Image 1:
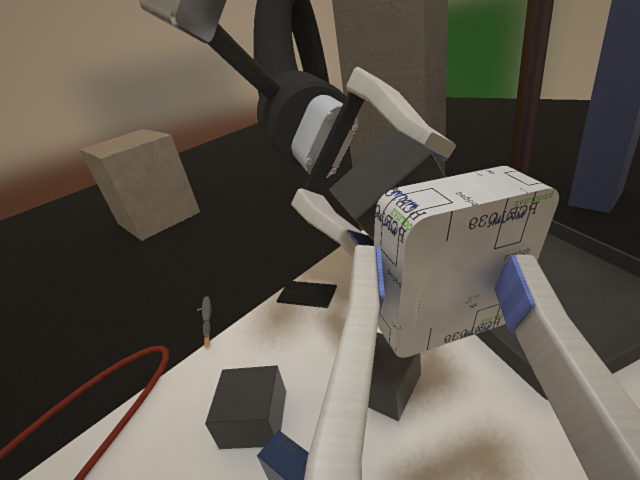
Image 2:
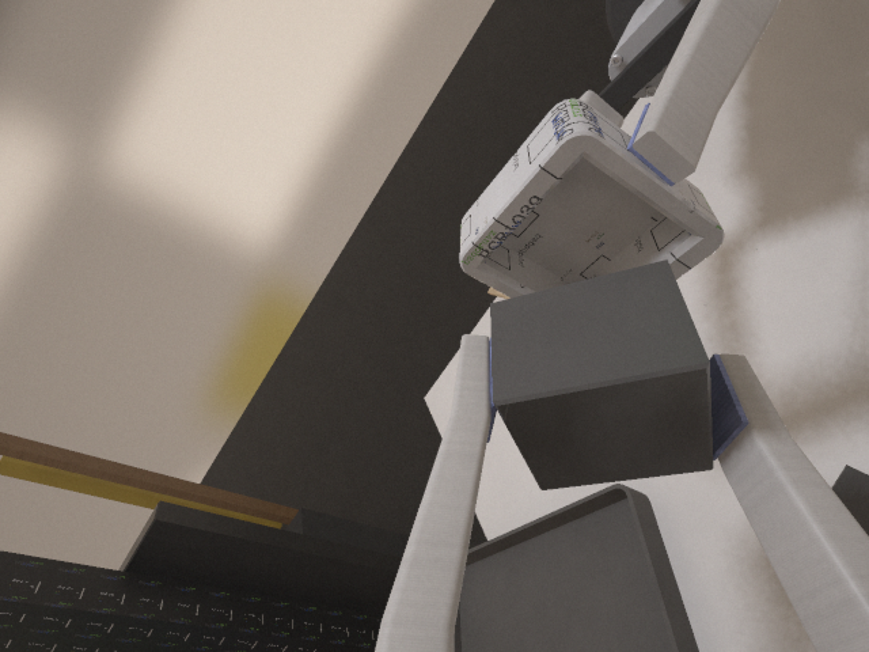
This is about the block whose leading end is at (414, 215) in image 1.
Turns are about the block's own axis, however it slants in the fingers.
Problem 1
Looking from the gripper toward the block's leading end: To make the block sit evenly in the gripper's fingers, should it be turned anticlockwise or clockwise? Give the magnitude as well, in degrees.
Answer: 25° clockwise
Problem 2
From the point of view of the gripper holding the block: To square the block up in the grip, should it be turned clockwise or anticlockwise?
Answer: Clockwise
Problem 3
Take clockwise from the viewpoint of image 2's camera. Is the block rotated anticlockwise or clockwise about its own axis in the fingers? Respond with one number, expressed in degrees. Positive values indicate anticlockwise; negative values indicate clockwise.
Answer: 25
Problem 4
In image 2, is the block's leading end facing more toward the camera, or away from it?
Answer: Away
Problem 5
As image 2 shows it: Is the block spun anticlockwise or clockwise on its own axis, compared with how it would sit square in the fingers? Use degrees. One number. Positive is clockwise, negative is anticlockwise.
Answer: -25
